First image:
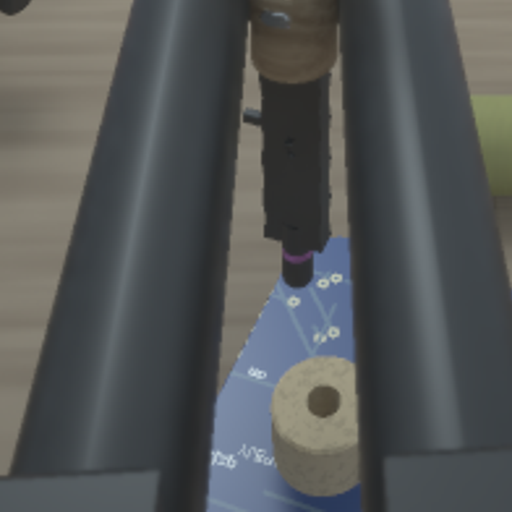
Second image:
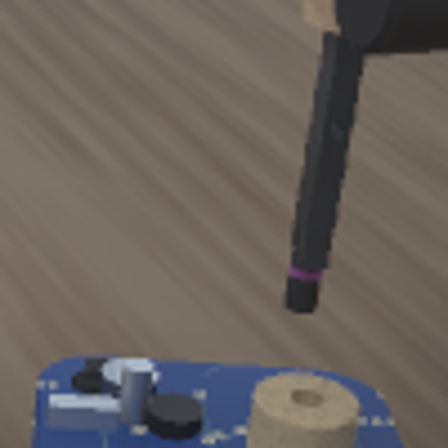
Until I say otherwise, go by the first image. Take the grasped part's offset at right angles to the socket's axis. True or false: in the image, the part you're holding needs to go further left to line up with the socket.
False

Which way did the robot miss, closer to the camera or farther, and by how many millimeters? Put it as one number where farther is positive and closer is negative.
+6 mm

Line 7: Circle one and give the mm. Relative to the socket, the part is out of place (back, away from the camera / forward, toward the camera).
Back, away from the camera, 6 mm
